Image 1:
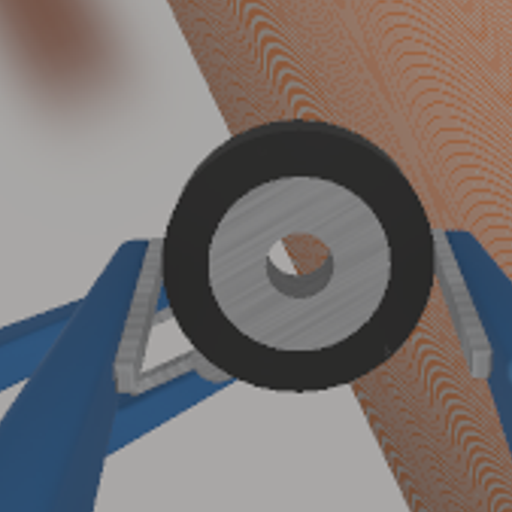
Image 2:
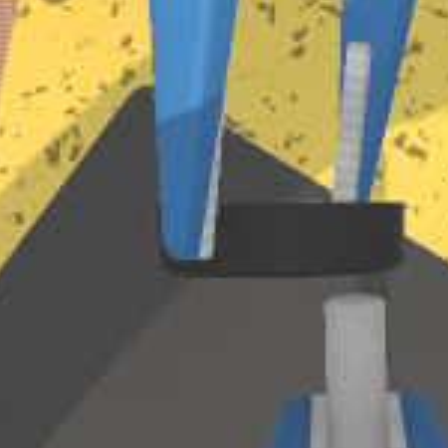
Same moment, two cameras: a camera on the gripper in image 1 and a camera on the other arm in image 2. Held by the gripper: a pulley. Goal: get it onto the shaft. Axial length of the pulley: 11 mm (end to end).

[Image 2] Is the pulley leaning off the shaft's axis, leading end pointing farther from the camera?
No

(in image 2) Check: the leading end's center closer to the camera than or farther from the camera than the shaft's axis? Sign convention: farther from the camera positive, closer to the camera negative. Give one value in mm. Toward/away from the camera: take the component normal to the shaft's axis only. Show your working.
Image 2: leading end at (283, 268), shaft at (354, 298)
Image 1: leading end at (298, 244), shaft at (217, 360)
Let g be the gap along the axis, d the offset away from image 2's camera, and s the offset to the right in image 2
s ≈ -10.8 mm
In image 2 it looks 5.2 mm out along the axis: 0.99 g + 0.15 d + 0.01 s = 5.2
In image 1 it looks 8.5 mm across the axis (right is positive): 0.71 d + 0.7 s = 8.5
Solving: g = 1.9 mm, d = 22.6 mm
Answer: 22.6

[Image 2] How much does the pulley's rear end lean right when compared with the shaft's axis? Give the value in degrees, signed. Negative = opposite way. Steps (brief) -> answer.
Leading end at (283, 268)
10 mm back along its center line: (281, 207)
If it were straight, that would be at (281, 207)
The difference has a component of 0.4 px left
At about 6.15 px/mm, that's 0.4 / 6.15 = 0.1 mm
Its rear end leans asin(0.1 / 10) = 1° that way, so its leading end points right
Answer: -1

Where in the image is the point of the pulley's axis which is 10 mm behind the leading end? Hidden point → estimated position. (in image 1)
(299, 264)

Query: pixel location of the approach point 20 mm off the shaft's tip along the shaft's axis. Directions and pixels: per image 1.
(203, 420)

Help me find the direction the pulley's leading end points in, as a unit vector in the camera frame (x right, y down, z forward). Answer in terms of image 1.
[-0.07, -0.23, 0.97]

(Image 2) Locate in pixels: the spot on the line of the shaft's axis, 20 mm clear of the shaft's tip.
(352, 156)

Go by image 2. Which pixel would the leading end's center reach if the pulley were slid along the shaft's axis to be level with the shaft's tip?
(284, 279)

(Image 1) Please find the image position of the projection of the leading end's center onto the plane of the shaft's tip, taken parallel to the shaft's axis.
(298, 241)
